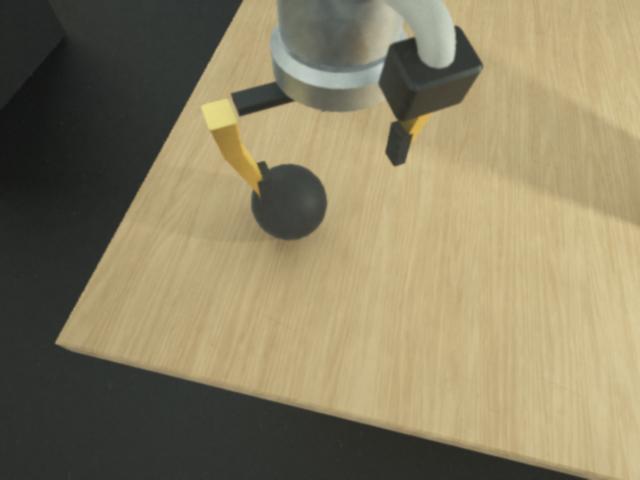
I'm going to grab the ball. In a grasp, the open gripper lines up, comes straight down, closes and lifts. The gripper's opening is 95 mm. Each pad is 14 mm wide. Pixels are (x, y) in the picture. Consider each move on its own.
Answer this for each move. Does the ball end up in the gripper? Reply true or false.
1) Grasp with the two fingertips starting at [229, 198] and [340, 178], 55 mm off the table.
false
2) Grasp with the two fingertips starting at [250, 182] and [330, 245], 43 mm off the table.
true
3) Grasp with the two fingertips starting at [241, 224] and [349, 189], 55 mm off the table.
false
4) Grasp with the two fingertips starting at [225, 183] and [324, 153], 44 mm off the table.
false
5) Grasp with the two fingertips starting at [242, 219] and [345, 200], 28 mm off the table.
true
